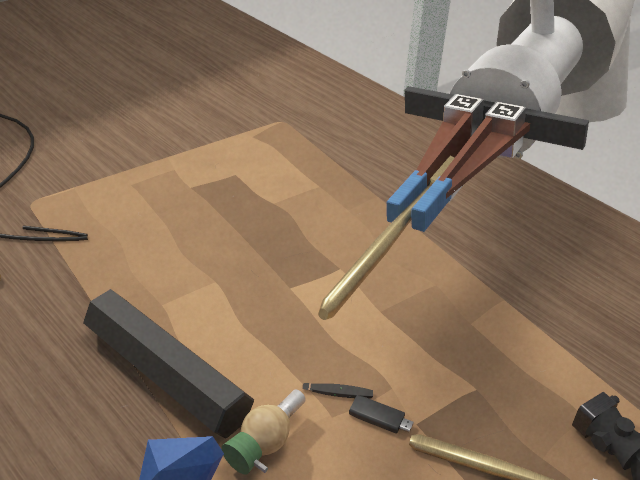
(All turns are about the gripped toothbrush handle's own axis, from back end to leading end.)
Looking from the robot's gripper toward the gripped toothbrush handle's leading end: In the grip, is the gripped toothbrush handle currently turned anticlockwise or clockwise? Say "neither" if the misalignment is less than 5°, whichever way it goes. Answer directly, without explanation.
Anticlockwise

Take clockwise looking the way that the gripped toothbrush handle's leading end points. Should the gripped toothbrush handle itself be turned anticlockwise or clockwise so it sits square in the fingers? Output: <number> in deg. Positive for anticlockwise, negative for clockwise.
-18

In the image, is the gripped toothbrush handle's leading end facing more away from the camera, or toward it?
Toward

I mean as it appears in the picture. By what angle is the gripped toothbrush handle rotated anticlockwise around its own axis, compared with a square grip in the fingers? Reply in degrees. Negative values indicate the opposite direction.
-18

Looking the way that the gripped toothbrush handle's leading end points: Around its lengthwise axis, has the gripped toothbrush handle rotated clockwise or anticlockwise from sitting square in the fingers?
Anticlockwise
